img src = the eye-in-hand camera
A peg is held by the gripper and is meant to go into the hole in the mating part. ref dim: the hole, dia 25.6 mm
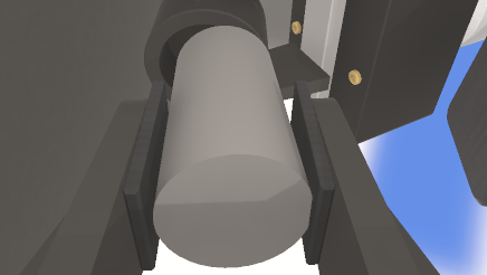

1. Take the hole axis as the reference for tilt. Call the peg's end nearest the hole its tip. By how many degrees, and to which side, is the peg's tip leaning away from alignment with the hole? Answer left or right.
3 degrees, left
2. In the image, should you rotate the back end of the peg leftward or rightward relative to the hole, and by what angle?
Leftward, 3°
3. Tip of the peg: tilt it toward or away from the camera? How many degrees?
Toward, 8°
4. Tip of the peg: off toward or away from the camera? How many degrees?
Away, 8°
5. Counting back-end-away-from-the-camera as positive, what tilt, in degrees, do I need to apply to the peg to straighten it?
8 degrees
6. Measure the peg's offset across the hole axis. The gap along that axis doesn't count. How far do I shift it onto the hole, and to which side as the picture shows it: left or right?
5 mm to the left
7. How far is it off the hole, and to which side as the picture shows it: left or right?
5 mm to the right
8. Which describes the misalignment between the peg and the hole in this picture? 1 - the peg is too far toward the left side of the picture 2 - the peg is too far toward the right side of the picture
2
